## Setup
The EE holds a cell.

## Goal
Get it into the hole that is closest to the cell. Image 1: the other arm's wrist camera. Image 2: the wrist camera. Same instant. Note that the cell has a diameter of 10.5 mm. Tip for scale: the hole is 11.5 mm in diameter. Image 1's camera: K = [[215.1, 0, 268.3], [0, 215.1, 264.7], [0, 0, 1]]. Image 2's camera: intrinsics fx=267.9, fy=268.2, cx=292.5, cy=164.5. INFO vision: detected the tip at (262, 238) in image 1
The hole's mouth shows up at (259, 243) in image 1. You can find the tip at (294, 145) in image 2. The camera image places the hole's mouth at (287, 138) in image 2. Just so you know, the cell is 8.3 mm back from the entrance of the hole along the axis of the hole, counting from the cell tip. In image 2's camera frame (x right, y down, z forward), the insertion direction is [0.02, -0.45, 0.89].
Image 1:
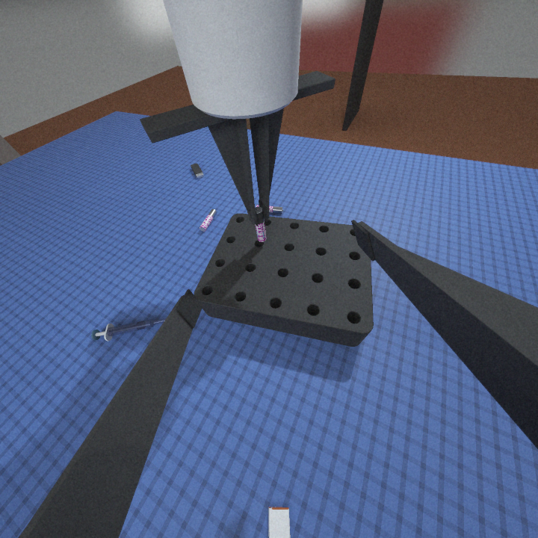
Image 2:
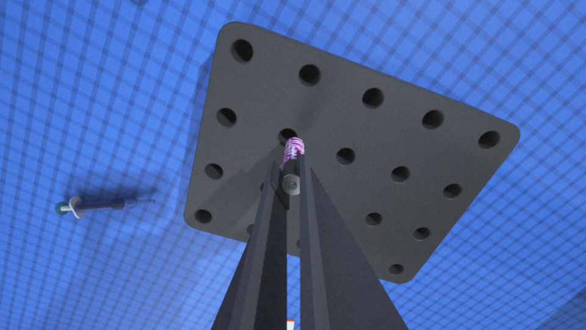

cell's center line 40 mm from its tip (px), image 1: (258, 212)
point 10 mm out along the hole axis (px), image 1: (258, 237)
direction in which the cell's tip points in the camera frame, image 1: [0.07, 0.59, 0.80]
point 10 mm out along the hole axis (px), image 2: (286, 144)
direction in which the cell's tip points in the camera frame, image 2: [0.02, -0.45, 0.89]
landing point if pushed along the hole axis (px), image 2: (295, 140)
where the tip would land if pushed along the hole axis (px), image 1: (262, 243)

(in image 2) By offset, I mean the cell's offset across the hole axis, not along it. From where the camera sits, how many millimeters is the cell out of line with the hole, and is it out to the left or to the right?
4.5 mm, to the right

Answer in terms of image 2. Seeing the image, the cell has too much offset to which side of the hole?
The right

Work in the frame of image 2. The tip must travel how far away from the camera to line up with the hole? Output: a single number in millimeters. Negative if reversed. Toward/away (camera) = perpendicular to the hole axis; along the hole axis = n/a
-1.2
